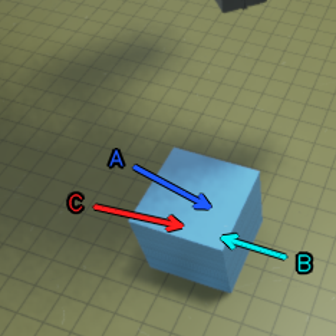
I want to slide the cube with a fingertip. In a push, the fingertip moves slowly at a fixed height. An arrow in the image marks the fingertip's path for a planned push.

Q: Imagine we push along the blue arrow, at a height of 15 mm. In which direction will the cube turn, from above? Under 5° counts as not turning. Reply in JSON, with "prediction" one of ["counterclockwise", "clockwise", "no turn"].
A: {"prediction": "clockwise"}

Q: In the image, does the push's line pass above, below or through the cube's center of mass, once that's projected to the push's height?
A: Above it

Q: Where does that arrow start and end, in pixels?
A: From (135, 167) to (208, 206)
